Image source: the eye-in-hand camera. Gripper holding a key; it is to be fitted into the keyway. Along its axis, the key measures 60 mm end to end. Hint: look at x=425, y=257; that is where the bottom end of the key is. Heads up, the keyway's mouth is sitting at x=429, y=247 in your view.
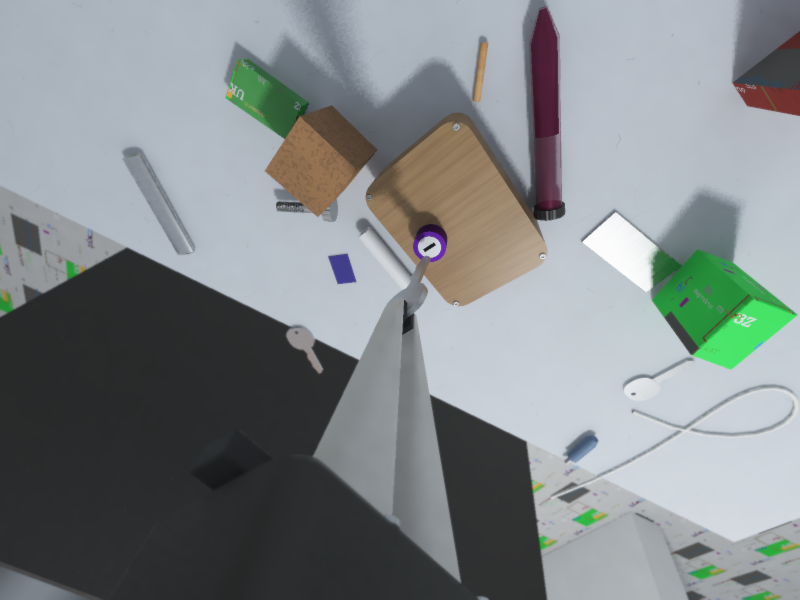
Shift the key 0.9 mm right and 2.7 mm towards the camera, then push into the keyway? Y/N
No. Tilt the key's rear end 6° right and 6° towards the camera, pivoting on its tip. Turn it 3° counterclockwise, as seen from its rear end. Then make that move, and slide it straight in.
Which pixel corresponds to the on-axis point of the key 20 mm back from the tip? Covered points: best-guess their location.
x=417, y=275
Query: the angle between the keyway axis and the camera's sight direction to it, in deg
26
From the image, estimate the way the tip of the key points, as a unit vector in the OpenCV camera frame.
[0.28, -0.59, 0.75]
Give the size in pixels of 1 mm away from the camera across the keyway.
1.4
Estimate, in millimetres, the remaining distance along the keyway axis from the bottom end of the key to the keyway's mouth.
10.2 mm
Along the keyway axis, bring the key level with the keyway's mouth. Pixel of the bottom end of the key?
x=427, y=250
